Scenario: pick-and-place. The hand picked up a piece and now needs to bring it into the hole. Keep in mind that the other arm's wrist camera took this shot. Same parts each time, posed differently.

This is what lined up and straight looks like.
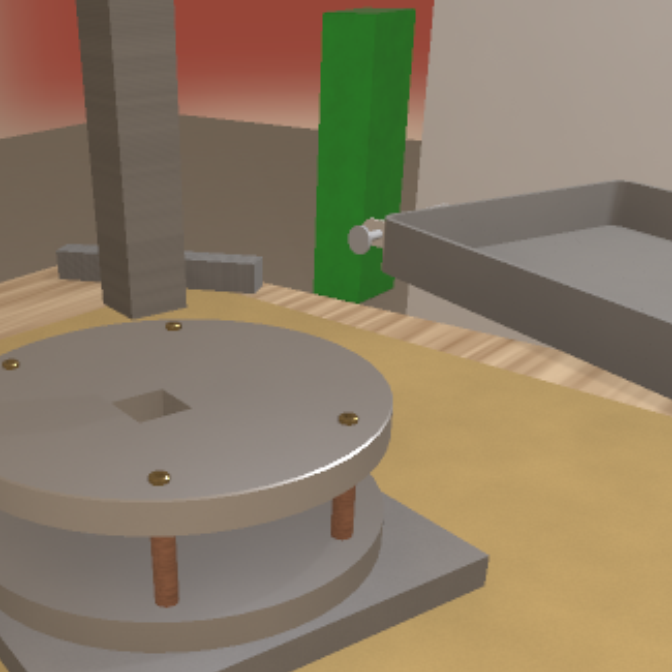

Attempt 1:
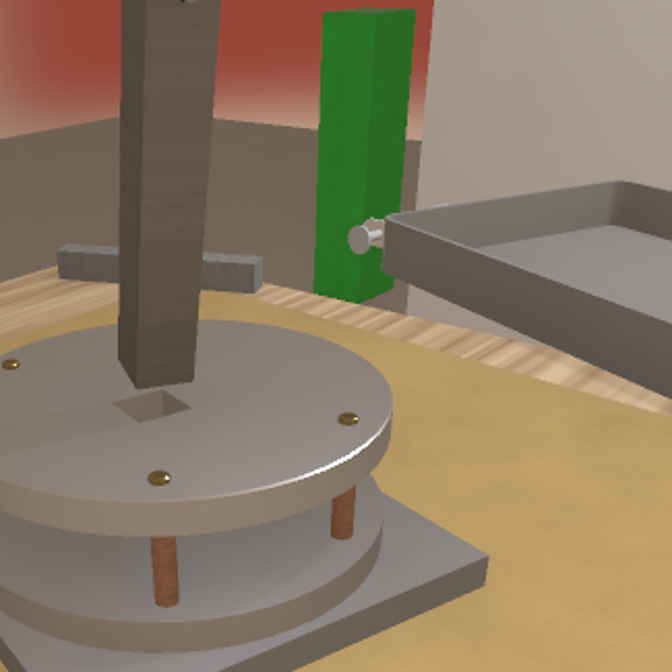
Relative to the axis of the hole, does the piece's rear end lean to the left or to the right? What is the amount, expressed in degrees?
right, 5.1°
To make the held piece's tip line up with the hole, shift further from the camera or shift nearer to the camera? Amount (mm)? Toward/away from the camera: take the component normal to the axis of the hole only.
further, 1.3 mm
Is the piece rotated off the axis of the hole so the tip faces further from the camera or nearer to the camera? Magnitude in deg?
further, 9.8°
